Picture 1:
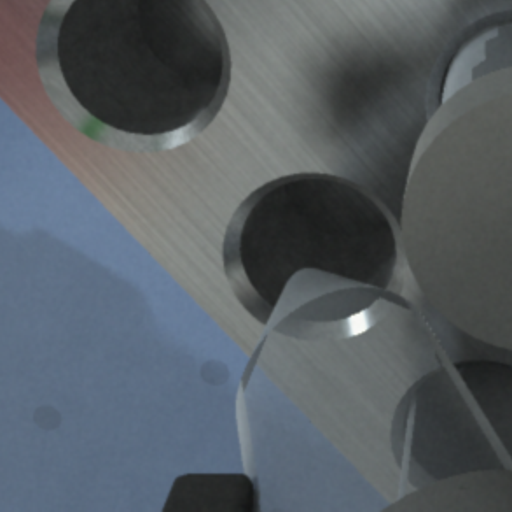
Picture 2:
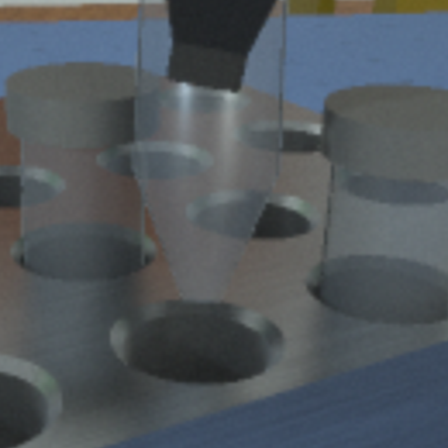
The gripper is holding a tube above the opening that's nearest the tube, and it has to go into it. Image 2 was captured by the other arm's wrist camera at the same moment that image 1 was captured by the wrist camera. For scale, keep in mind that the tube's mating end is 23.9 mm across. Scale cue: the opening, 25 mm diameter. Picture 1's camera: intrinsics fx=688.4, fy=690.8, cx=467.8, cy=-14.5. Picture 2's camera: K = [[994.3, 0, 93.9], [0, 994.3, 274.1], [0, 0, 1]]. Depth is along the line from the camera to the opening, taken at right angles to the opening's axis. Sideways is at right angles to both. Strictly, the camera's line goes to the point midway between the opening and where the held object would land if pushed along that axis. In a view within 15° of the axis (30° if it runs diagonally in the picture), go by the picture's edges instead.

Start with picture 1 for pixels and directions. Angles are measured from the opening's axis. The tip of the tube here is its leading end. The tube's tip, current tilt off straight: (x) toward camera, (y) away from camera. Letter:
y

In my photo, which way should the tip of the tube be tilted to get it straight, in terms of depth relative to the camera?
Toward the camera

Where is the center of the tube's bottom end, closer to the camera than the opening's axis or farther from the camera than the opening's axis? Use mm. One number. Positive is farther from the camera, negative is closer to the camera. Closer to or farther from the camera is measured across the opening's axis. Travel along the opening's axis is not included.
0.2

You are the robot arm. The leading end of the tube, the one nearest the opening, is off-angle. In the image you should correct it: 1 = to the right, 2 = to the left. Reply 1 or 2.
1
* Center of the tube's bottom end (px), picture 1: [305, 287]
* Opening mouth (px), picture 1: [315, 259]
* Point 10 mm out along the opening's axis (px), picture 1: [298, 300]
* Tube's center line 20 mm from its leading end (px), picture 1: [338, 375]
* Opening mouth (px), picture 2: [197, 338]
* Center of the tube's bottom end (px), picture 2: [201, 302]
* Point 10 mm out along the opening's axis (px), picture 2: [200, 283]
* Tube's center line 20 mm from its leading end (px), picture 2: [205, 179]
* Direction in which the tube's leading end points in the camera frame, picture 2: [-0.04, 1.00, 0.01]
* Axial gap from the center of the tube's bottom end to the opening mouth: 6.7 mm
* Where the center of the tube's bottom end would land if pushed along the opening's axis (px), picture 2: [199, 337]
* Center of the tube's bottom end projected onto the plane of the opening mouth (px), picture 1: [316, 260]
